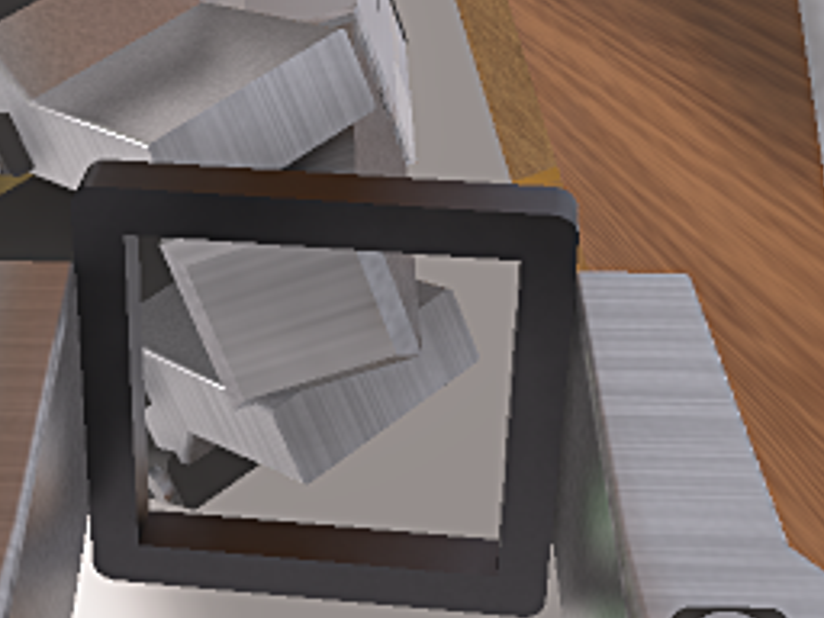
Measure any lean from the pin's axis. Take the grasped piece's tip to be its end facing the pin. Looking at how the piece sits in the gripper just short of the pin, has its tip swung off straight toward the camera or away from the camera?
Its tip has swung 2° toward the camera.
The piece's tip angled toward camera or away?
toward
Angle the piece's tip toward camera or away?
away
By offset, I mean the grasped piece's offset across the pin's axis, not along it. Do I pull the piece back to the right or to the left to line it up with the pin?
left
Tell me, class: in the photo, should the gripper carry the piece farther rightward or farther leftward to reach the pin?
It should carry it farther leftward.
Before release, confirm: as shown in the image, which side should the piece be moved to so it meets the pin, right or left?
Left
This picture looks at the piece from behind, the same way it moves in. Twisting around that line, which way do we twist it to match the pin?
Counterclockwise.
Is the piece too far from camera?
No
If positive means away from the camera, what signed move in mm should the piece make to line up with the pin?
+8.2 mm
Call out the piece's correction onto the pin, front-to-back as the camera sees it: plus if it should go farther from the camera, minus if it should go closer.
+8.2 mm
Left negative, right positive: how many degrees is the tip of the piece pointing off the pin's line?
6°
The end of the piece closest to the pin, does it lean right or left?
It leans right.
